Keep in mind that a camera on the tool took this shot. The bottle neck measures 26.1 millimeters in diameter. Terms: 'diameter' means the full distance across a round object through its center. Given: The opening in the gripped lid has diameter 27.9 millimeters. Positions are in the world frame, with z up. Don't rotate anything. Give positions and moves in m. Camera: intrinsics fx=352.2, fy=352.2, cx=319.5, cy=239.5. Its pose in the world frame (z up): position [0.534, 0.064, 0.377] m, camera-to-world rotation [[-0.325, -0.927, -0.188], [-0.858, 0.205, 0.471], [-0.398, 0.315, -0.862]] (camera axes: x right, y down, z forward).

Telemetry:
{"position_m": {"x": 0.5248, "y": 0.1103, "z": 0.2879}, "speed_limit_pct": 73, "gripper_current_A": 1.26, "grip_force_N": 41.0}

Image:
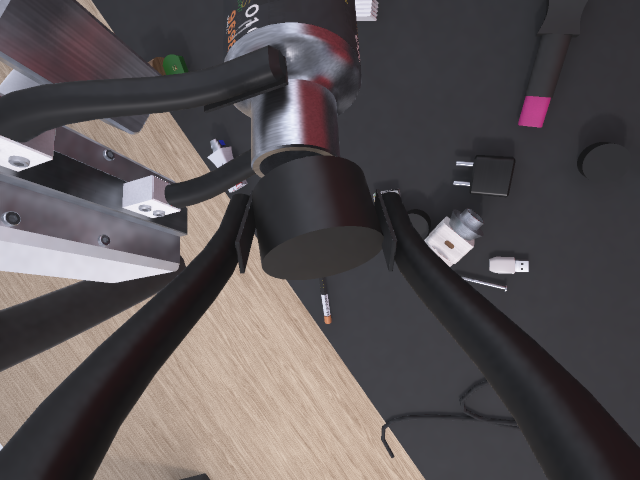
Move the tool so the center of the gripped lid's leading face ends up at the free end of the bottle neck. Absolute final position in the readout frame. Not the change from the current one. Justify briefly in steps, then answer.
Now at {"x": 0.5248, "y": 0.1103, "z": 0.2879}
Move by {"x": 0.0076, "y": 0.0042, "z": -0.0052}
x: 0.5248 + 0.0076 = 0.5324
y: 0.1103 + 0.0042 = 0.1145
z: 0.2879 - 0.0052 = 0.2827
Answer: {"x": 0.5324, "y": 0.1145, "z": 0.2827}
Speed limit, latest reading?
73%
